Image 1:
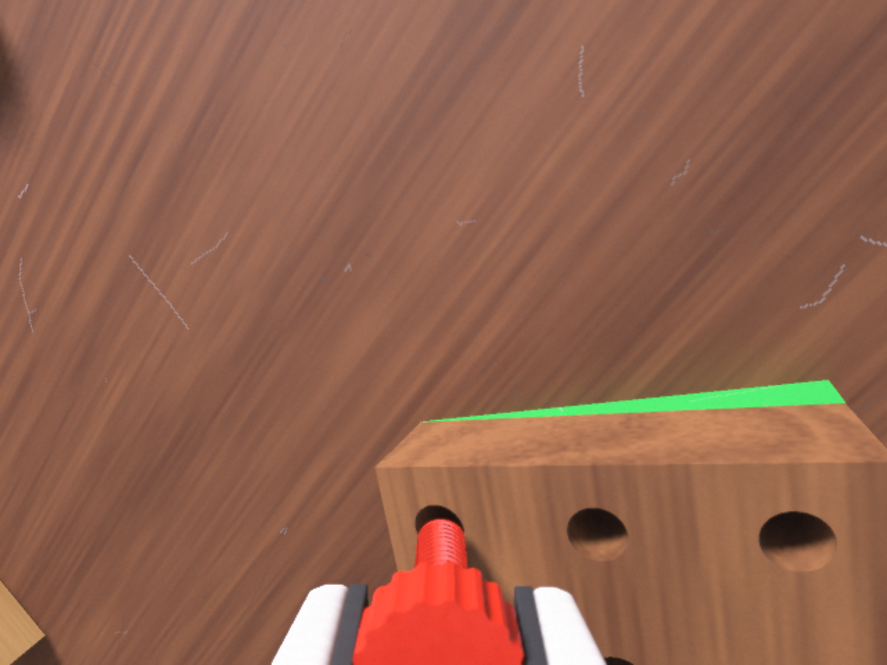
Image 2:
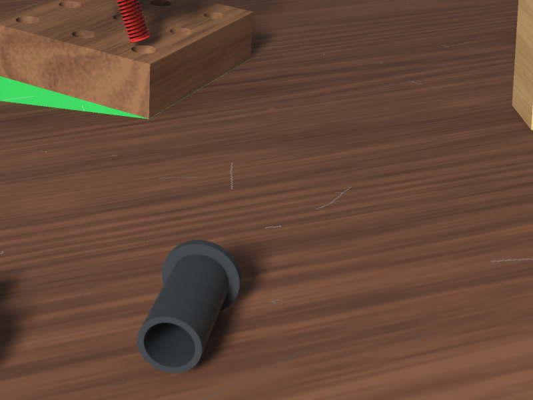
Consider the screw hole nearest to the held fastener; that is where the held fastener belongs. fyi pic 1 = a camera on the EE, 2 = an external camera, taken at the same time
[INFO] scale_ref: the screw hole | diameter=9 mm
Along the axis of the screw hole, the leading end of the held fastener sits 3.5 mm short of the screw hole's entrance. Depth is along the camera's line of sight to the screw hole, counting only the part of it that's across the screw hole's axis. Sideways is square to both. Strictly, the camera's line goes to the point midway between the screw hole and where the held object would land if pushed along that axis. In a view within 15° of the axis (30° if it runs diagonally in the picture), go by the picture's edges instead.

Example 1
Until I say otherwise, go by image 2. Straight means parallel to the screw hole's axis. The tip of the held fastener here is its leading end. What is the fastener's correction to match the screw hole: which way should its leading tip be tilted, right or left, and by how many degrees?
Left, 19 degrees
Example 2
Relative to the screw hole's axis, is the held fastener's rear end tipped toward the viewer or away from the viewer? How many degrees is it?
9 deg away
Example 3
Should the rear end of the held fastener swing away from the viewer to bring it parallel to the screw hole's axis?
No
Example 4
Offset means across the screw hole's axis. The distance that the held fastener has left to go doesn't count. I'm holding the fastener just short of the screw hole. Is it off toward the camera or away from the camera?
It's off away from the camera.
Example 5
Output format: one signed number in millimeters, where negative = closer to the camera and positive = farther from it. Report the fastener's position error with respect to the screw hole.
1
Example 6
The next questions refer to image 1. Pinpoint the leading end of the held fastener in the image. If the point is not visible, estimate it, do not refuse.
[441, 541]
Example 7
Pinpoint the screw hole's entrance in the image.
[439, 528]
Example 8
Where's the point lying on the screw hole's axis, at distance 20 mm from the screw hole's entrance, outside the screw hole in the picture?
[387, 611]
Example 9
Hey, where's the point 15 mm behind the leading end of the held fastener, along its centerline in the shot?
[440, 598]
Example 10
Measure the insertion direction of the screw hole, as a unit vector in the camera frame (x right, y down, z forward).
[0.35, -0.23, 0.91]
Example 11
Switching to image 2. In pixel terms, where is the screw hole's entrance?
[144, 49]
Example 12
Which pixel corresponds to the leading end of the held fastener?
[140, 39]
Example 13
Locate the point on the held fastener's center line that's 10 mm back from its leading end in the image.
[131, 11]
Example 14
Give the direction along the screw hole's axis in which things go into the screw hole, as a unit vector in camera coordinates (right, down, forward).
[-0.08, 0.88, 0.47]
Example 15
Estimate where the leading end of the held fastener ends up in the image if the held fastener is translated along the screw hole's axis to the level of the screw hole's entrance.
[140, 48]
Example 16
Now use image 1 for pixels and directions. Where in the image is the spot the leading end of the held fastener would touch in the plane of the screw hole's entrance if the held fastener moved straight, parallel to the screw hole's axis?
[448, 529]
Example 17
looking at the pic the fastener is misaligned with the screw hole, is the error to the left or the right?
to the right
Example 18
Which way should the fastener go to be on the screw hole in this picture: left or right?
left
